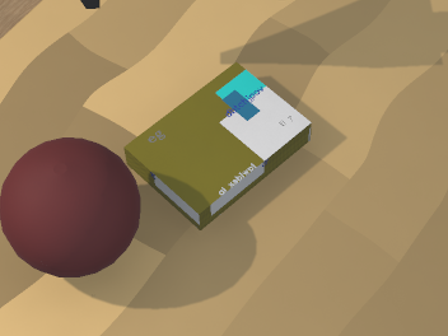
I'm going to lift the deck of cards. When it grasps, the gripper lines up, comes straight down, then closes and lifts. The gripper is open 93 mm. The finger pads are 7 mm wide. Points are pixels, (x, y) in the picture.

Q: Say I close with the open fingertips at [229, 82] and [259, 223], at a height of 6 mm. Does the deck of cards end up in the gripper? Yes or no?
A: No
